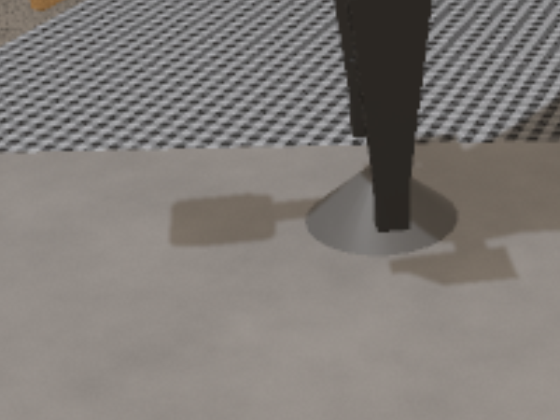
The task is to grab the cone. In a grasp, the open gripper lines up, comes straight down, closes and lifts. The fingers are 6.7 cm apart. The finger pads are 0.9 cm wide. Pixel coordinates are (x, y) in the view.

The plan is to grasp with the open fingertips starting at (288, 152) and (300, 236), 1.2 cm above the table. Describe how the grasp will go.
The fingers miss it, and close on air.
